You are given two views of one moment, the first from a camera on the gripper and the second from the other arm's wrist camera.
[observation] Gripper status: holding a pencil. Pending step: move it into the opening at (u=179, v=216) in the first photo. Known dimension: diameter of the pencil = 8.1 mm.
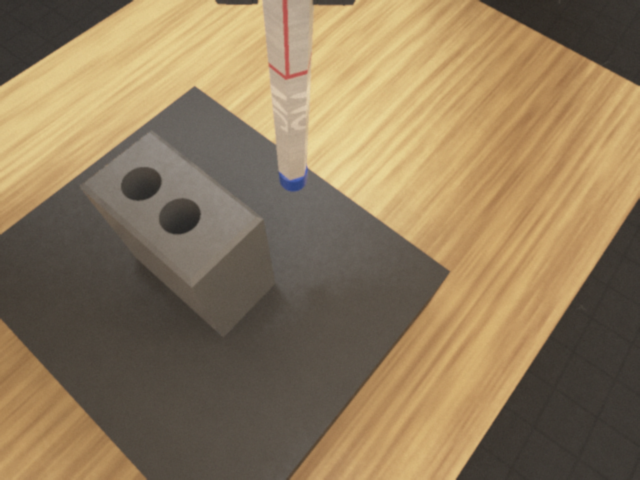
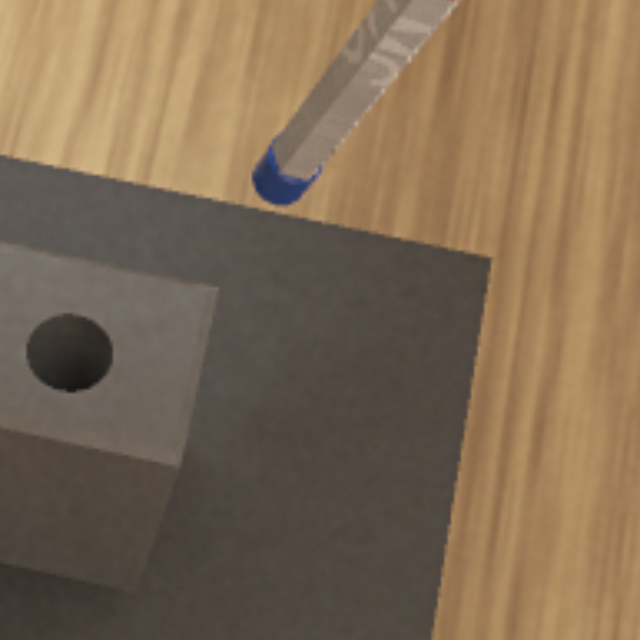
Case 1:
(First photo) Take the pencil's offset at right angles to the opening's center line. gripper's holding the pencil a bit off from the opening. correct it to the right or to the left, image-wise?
to the left
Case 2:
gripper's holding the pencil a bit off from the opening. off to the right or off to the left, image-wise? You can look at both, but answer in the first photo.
to the right
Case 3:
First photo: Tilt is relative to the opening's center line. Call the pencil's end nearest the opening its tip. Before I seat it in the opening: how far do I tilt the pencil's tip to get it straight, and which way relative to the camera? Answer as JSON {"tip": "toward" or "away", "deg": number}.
{"tip": "toward", "deg": 11}
